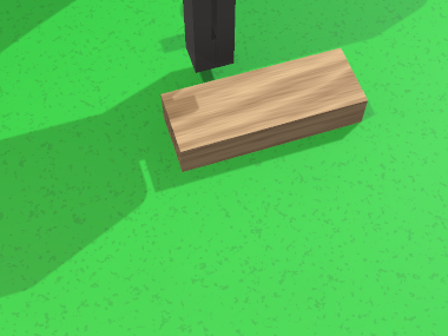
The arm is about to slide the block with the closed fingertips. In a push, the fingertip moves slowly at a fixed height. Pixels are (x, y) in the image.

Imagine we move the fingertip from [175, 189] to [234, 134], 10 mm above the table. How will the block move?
It slides, and turns clockwise by about 15° (seen from above).
